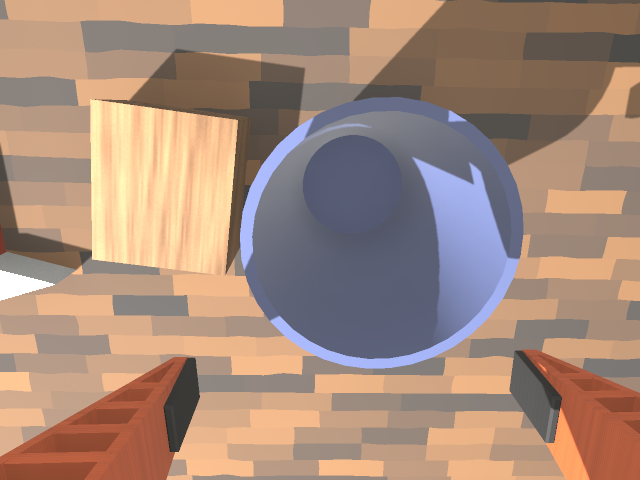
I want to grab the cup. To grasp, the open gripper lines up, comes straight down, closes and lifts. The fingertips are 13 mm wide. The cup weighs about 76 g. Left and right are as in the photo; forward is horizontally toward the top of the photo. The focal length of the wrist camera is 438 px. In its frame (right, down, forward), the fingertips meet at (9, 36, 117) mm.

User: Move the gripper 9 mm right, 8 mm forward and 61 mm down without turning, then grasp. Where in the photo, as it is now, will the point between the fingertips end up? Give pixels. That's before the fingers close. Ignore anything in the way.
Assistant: (365, 266)

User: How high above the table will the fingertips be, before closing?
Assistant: 59 mm

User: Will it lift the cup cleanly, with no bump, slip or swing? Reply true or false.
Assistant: true
